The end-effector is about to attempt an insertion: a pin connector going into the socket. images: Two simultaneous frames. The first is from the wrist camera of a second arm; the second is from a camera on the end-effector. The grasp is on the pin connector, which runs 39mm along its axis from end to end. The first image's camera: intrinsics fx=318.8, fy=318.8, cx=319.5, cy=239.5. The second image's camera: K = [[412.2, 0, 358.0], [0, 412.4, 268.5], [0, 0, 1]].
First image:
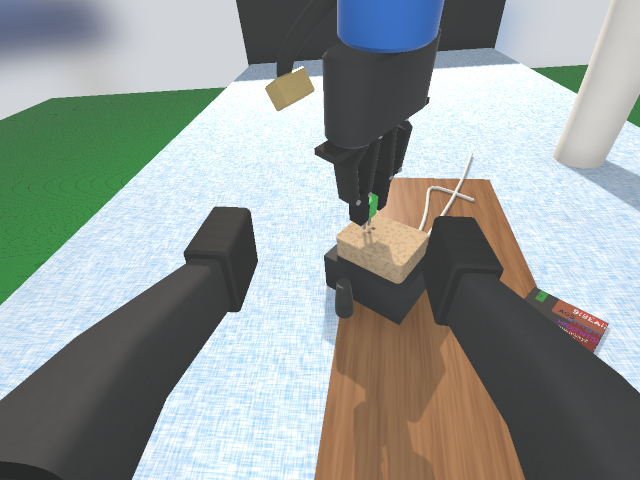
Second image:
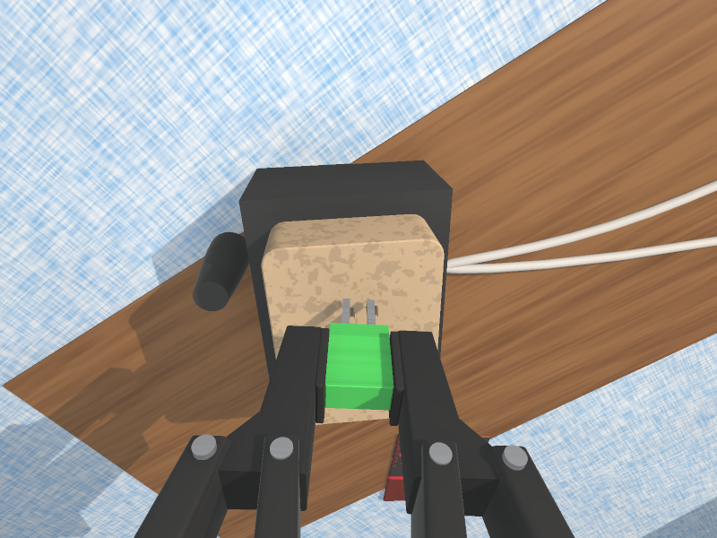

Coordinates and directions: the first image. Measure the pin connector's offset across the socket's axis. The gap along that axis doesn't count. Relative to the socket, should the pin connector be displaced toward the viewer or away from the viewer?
Toward the viewer
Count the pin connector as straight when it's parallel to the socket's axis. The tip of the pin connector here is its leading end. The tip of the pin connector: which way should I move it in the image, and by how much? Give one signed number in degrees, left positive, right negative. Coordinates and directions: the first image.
-3°
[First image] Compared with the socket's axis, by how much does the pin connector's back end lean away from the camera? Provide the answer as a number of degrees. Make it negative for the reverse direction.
-8
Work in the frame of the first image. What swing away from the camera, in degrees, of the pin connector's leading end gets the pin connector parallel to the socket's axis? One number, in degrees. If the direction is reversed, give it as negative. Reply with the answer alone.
-8
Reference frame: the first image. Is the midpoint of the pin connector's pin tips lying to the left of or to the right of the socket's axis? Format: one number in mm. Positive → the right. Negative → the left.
-5.3
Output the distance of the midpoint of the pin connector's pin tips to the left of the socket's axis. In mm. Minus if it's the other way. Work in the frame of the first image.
5.3
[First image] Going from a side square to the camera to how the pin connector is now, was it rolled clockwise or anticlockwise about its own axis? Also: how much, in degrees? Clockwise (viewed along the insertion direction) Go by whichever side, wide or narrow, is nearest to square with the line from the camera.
Can't tell exactly from this view: probably between 63 deg clockwise and 25 deg clockwise. I'd look again from closer, or from another side.
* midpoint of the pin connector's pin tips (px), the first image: [366, 226]
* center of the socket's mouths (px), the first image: [371, 230]
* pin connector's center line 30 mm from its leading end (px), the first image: [368, 205]
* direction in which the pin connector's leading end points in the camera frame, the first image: [0.04, 0.67, 0.74]
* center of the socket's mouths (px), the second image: [359, 312]
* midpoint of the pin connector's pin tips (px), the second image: [358, 302]
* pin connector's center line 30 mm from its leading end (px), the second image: [358, 371]
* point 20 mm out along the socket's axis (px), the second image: [365, 349]
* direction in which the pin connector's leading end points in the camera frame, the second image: [0.00, -0.56, 0.83]
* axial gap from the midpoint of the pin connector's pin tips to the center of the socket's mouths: 2.5 mm
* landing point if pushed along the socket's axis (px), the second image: [357, 298]
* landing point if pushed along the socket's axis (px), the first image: [366, 228]
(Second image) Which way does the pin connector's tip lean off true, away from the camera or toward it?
Toward
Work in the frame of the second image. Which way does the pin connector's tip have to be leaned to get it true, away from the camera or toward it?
Away
